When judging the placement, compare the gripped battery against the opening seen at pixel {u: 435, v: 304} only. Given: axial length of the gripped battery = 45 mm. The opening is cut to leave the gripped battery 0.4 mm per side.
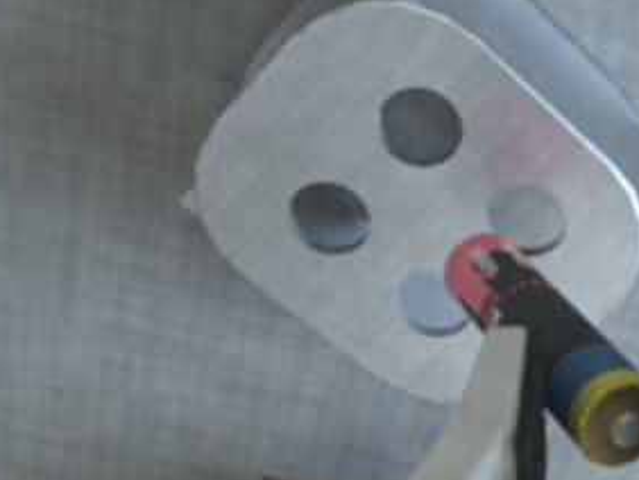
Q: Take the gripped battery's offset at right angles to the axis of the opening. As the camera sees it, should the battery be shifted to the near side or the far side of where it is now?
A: the far side
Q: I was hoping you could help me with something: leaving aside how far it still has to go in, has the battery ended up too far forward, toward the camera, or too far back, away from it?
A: forward
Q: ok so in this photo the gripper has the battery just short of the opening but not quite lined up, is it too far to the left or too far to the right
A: too far to the right
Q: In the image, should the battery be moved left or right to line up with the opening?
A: Left
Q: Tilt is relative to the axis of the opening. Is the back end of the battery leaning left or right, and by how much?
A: Right, 23°
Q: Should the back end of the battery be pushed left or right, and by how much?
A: Left, 23°
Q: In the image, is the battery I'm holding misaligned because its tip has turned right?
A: No
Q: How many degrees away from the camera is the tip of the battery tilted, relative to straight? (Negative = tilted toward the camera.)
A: 12°
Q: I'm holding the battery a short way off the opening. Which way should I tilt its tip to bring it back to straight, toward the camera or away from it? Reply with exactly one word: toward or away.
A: toward
